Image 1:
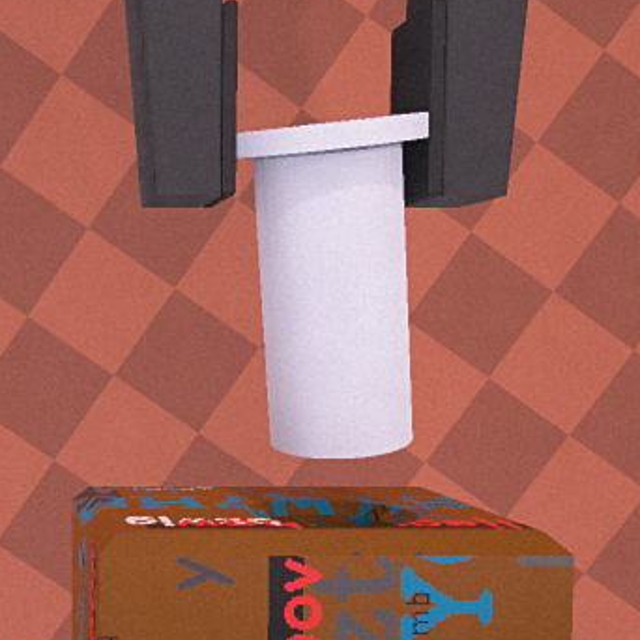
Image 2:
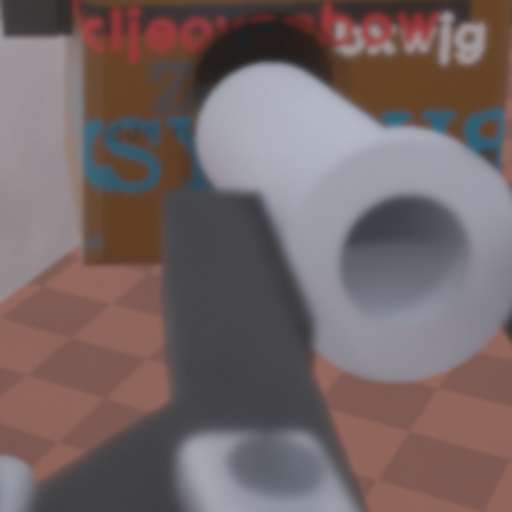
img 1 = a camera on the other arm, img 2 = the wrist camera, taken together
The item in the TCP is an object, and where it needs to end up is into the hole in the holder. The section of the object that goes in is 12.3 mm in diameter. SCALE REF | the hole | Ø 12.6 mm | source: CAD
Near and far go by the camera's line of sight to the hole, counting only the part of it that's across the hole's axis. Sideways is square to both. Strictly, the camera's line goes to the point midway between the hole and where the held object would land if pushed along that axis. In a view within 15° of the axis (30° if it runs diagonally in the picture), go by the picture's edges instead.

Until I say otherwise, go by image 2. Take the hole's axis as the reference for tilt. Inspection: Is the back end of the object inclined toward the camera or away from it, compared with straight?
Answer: The back end is inclined 5° toward the camera.
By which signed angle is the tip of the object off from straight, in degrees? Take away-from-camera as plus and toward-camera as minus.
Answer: +5°
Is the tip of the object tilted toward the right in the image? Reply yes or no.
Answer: no
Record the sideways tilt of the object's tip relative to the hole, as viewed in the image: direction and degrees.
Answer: Left, 10°
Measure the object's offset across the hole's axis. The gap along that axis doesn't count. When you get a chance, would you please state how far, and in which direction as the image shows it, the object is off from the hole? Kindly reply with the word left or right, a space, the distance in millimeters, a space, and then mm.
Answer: left 1.5 mm
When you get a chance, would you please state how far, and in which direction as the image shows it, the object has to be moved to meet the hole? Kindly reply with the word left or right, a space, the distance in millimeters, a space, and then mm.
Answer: right 1.5 mm
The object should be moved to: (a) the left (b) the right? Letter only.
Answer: b
